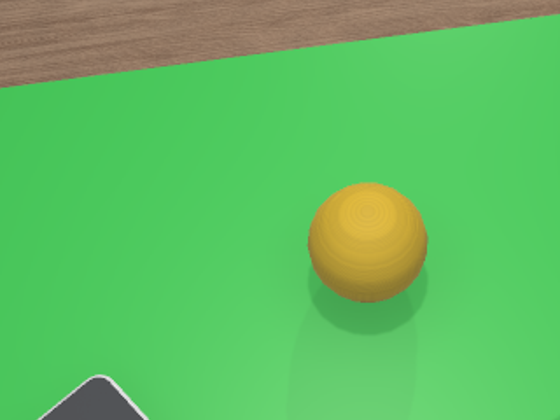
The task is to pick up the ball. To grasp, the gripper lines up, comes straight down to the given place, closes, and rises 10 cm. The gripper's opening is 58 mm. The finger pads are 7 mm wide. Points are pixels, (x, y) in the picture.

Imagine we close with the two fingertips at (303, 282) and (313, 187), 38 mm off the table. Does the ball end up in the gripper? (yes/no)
no
